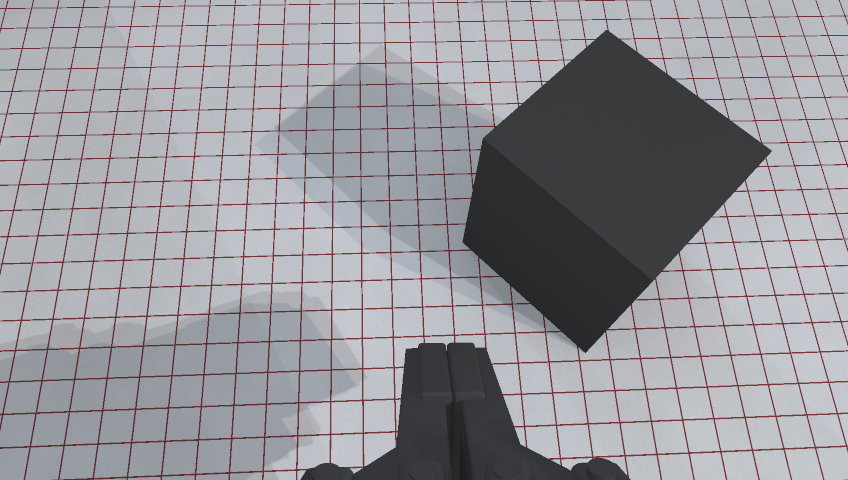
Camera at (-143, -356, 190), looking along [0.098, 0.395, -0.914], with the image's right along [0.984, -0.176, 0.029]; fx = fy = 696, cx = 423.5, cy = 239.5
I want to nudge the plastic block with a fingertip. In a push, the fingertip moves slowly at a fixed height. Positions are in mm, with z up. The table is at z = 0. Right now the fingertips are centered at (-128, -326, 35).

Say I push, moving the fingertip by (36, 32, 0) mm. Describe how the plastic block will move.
It slides along with almost no turn.

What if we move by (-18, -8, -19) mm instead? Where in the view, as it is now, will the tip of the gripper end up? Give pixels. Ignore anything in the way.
(372, 450)

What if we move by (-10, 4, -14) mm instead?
(398, 391)

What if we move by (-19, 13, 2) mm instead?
(351, 344)

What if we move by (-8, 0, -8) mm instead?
(411, 399)

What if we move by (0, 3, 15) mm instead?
(446, 358)
